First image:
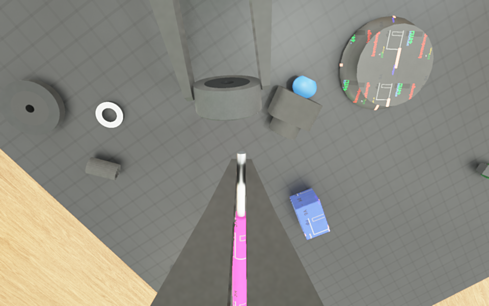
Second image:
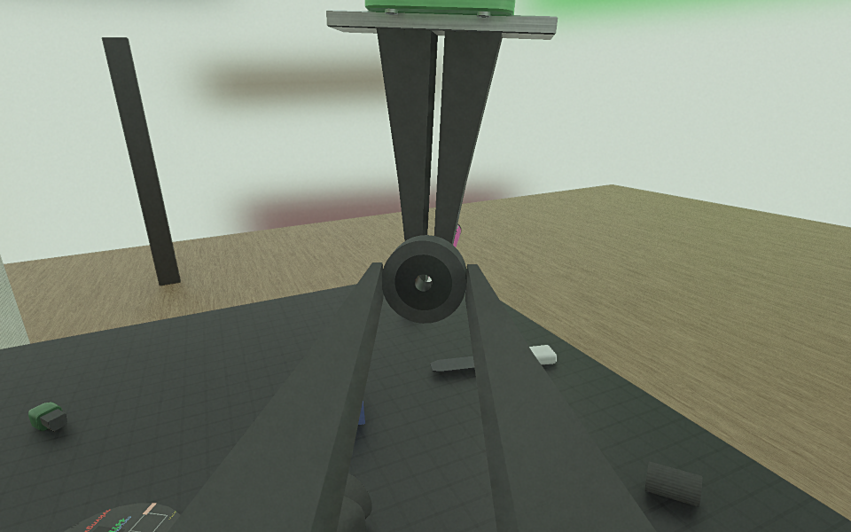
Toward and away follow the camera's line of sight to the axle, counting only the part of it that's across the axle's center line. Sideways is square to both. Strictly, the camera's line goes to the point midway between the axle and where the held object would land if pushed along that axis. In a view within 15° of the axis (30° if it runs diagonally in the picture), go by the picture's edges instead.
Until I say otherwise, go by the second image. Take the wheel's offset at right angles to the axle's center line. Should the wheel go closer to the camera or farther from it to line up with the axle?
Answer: Farther
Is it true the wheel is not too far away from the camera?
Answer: Yes
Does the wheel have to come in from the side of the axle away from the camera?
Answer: No
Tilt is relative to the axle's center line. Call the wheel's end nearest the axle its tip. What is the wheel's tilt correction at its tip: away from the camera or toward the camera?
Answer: The tip needs 9° toward the camera.
